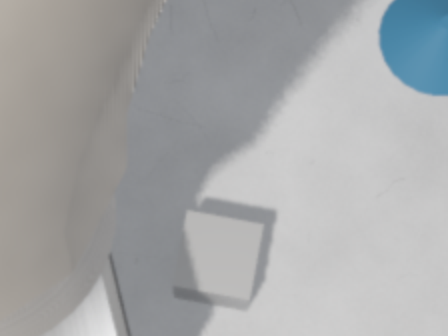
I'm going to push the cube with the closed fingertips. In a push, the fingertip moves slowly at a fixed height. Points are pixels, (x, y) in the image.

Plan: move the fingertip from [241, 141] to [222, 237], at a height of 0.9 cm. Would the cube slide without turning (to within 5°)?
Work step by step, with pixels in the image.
In the image, it goes mostly down.
The center of mass is at [217, 262].
The push's line passes through the center of mass.
Pushing down, through the center of mass, slides it with almost no turn.
Answer: Yes
